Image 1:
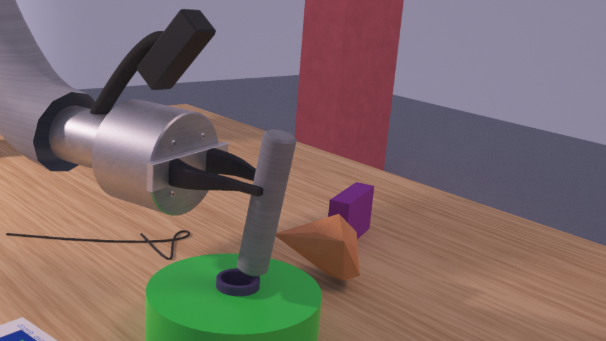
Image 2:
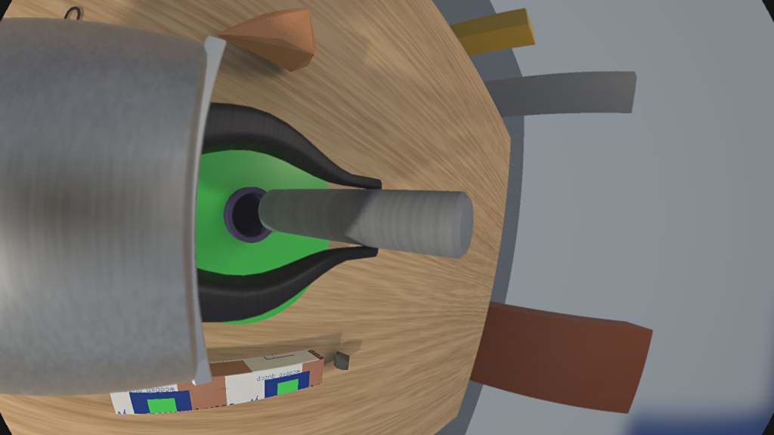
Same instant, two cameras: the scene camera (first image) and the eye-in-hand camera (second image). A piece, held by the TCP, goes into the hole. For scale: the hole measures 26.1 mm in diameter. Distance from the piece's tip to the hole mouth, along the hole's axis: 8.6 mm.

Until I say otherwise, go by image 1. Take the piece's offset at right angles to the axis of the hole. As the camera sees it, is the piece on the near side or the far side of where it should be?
the near side
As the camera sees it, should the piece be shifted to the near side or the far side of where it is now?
the far side
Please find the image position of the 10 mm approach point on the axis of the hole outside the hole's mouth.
(239, 265)
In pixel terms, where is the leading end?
(252, 269)
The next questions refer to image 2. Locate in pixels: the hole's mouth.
(253, 215)
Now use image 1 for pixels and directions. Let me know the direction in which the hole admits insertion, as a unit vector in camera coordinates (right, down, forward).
[-0.08, 0.96, 0.28]
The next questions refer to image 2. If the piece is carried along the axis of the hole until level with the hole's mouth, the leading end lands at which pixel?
(267, 209)
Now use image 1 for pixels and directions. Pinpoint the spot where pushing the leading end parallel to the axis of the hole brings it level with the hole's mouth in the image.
(251, 279)
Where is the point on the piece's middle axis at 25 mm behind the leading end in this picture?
(258, 240)
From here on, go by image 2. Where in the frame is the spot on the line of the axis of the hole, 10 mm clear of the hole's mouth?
(259, 216)
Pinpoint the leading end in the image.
(273, 209)
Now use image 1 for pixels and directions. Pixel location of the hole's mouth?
(238, 277)
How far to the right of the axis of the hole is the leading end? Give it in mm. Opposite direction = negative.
10.0
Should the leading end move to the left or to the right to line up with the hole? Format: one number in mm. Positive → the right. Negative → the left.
-10.0
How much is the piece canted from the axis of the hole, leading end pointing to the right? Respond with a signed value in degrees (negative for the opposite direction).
-7
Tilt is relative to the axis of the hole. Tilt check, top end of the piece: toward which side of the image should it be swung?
Left
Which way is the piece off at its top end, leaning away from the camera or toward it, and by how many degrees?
Toward the camera, 5°
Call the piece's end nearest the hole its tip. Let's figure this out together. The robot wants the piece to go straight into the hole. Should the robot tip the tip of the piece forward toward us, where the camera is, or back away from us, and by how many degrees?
Forward toward us, 5 degrees.
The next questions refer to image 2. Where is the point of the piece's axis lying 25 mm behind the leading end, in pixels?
(300, 212)
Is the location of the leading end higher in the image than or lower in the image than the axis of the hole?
Higher
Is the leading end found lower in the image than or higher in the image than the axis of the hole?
Higher
